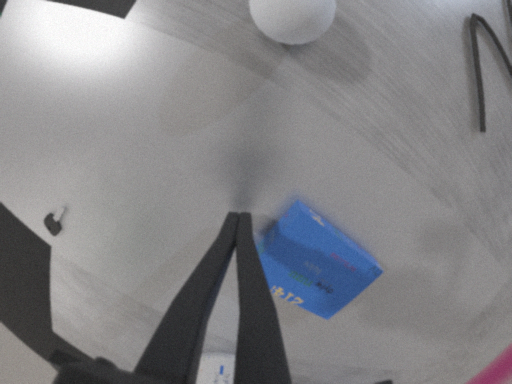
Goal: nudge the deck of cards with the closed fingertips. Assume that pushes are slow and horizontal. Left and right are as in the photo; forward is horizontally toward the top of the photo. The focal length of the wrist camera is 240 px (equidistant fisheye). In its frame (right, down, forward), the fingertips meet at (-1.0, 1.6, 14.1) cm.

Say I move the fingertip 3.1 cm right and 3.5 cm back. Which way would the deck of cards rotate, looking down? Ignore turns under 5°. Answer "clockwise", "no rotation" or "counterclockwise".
counterclockwise

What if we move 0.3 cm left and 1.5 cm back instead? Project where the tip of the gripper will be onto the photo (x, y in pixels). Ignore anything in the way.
(235, 240)
